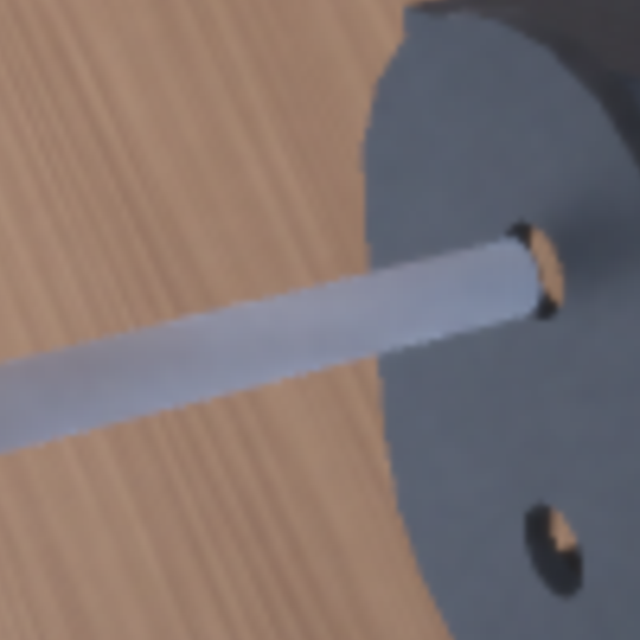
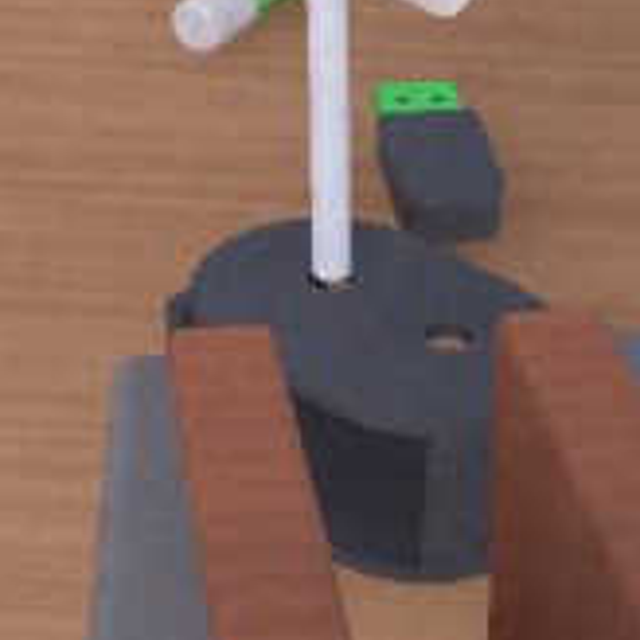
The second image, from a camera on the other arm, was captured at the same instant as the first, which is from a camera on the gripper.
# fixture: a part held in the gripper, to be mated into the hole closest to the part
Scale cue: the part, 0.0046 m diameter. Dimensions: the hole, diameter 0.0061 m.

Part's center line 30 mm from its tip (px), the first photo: (76, 388)
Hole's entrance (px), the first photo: (532, 271)
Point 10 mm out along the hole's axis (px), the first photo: (392, 316)
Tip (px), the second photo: (332, 276)
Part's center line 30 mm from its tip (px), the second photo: (328, 50)
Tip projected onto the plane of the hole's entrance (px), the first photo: (530, 273)
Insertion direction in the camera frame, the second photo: [0.00, 0.83, 0.56]
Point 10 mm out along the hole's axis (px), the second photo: (334, 206)
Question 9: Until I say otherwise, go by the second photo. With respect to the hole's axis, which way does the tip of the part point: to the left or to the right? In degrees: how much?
Right, 3°
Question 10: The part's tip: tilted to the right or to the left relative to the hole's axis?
Right
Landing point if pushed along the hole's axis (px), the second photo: (331, 278)
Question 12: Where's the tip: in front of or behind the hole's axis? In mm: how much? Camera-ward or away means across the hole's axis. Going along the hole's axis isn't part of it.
In front, 0.3 mm
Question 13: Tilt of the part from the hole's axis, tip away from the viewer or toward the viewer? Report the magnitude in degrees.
Toward, 3°
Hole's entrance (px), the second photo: (331, 276)
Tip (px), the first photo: (527, 274)
